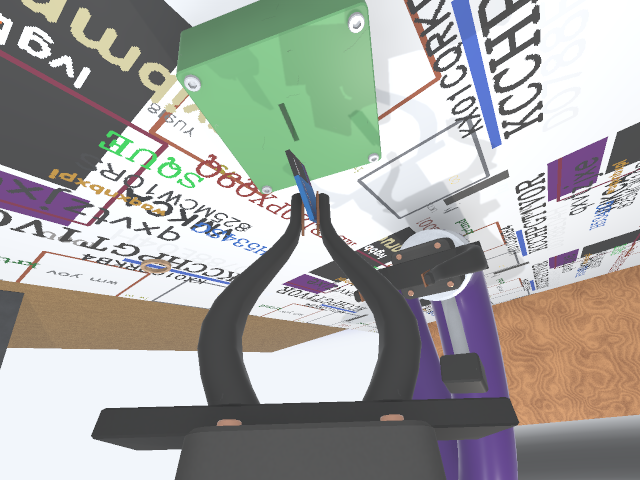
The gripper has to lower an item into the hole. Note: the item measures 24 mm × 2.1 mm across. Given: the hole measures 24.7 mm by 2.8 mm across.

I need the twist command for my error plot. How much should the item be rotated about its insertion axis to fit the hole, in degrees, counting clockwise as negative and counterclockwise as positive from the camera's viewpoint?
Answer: -4°
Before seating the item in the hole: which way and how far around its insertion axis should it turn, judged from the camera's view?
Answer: clockwise 4°
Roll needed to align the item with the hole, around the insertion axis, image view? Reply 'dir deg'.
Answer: cw 4
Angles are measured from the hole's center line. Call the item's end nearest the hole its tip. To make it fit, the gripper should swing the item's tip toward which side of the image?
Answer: Right
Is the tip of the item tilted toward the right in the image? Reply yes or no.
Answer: no
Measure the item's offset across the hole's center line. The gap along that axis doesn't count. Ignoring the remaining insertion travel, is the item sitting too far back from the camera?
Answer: No.
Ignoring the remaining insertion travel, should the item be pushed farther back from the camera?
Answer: Yes.
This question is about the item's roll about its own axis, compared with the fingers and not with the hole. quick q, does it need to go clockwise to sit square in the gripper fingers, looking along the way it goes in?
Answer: yes
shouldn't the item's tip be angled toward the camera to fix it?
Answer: no
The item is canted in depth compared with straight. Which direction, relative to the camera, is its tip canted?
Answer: Toward the camera
